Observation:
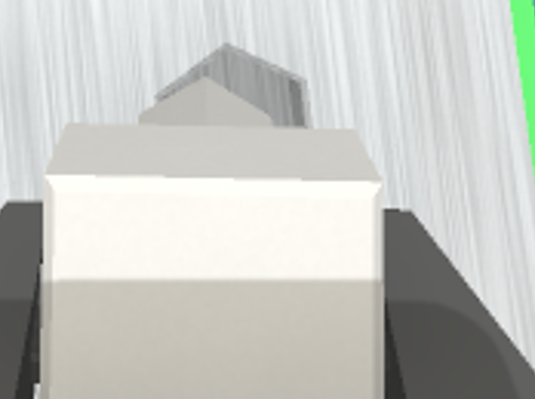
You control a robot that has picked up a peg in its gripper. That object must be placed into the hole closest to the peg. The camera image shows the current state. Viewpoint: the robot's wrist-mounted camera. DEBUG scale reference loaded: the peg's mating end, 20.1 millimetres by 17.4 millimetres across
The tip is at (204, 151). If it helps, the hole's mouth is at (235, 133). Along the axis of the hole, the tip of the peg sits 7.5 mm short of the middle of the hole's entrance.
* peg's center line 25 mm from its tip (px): (206, 221)
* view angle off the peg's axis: 17 deg
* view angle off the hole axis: 15 deg
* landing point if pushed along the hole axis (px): (203, 136)

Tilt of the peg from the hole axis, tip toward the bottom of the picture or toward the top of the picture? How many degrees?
up, 1 deg

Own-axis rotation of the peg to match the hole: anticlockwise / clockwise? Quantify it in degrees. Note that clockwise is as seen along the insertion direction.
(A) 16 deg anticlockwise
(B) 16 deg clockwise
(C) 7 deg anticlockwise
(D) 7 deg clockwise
C

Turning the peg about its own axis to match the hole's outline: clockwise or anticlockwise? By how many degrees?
anticlockwise, 7 deg

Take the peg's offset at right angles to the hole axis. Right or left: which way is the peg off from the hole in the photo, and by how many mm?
Left, 5 mm

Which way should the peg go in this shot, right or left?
It should go right.
